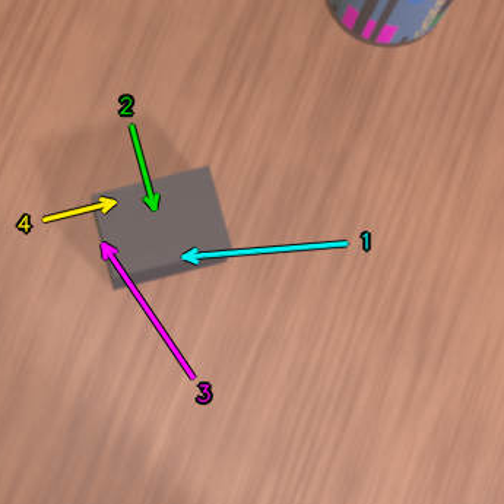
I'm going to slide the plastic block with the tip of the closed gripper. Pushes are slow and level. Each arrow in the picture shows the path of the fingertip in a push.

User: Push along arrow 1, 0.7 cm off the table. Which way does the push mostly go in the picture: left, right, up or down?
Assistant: left

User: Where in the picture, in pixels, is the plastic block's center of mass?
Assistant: [160, 229]

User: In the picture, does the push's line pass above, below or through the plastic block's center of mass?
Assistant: Below it

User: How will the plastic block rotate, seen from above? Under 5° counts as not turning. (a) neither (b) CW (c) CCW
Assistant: b
